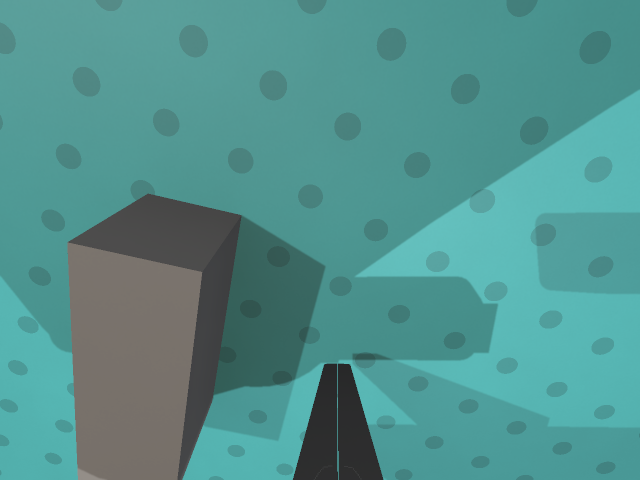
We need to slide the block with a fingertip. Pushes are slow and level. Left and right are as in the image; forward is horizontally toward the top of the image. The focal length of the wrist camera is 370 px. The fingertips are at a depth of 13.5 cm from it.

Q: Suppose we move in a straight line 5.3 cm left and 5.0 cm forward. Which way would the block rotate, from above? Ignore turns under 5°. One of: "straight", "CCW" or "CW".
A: CCW

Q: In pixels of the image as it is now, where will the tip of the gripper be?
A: (172, 239)

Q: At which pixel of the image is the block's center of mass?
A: (161, 345)

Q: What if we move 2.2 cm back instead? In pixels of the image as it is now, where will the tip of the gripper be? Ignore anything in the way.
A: (336, 413)

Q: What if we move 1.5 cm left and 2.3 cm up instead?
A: (290, 419)

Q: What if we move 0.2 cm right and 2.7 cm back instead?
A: (342, 420)

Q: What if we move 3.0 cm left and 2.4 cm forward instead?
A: (251, 310)
